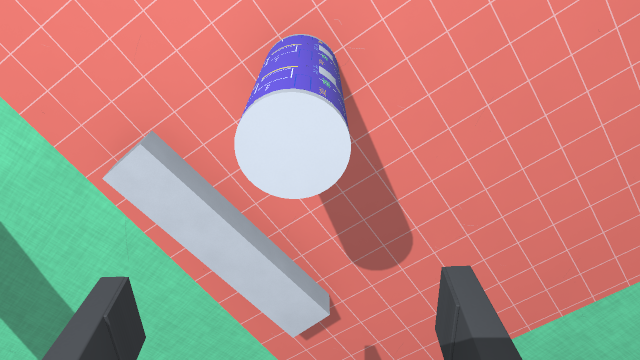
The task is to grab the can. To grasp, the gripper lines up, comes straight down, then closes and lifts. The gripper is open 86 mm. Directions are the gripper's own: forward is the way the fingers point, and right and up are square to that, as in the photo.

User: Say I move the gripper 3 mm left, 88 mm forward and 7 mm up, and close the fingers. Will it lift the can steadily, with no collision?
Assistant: No.

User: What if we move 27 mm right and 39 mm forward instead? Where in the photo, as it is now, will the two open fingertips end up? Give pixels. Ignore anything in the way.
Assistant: (250, 229) and (489, 222)

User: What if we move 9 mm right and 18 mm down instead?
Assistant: (180, 351) and (463, 343)
